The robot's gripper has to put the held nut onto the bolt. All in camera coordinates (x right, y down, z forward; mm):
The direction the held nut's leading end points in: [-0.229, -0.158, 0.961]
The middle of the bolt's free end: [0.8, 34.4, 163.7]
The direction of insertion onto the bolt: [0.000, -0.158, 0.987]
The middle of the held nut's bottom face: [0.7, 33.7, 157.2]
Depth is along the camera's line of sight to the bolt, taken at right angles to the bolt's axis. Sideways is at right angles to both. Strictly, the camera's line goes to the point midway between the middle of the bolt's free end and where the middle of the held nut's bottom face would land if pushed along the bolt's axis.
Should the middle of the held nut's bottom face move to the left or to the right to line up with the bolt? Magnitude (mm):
Right, 0.1 mm
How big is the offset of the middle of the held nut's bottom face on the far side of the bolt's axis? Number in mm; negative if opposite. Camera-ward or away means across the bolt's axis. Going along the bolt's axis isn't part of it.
-1.8
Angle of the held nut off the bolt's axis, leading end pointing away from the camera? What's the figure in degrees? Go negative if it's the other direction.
0
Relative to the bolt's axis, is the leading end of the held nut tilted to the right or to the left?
Left
